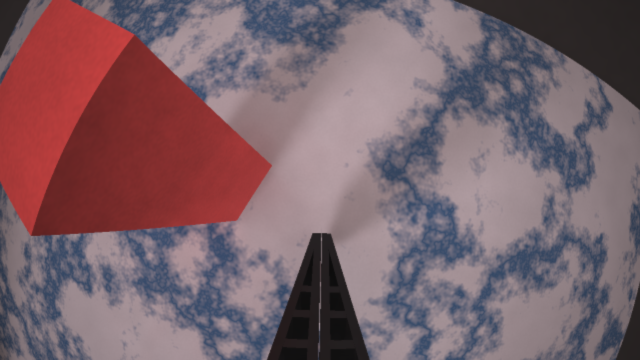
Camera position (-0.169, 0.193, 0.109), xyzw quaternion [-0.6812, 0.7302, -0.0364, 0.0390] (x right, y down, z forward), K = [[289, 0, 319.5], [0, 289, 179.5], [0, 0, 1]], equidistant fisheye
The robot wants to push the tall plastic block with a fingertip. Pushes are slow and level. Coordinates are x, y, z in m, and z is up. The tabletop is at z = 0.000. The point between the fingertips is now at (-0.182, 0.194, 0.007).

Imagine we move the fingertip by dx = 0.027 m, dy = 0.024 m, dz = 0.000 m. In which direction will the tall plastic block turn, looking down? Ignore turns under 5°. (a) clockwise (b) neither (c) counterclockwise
c
